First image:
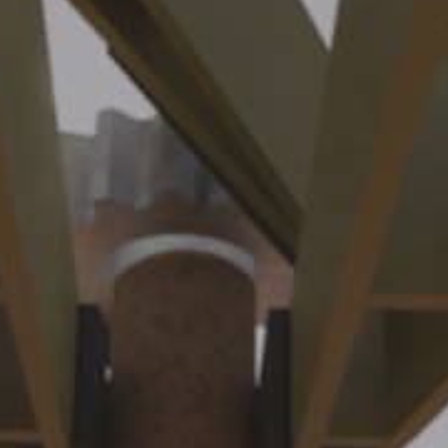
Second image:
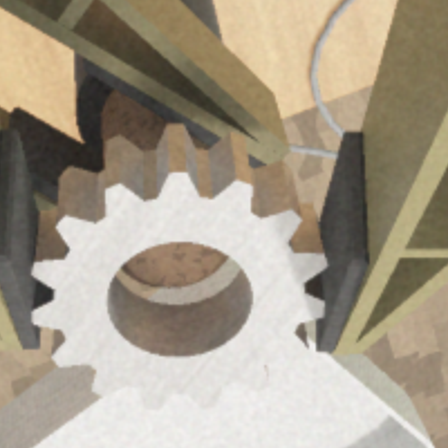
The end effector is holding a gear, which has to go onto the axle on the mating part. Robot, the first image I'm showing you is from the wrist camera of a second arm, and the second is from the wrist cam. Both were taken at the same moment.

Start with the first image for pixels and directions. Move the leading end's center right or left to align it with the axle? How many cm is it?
Right, 0.02 cm
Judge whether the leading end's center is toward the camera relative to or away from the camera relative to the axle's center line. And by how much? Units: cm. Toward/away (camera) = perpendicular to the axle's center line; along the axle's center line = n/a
Away, 0.02 cm
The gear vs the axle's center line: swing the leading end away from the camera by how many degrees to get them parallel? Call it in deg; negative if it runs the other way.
-3
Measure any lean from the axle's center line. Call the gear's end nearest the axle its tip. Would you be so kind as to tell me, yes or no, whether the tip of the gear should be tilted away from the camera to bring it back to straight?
No
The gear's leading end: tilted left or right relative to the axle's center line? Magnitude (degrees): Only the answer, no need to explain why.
Left, 1 deg
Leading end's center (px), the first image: (182, 272)
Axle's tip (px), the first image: (184, 279)
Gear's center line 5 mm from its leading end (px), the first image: (184, 223)
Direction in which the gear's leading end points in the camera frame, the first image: [-0.04, 0.96, -0.28]
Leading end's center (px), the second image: (176, 249)
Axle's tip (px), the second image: (173, 245)
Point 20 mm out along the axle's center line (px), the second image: (190, 380)
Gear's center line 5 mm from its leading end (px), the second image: (178, 280)
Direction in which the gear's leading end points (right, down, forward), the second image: [-0.01, -0.64, 0.77]
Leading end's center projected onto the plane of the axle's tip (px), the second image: (176, 245)
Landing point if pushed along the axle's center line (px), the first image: (182, 280)
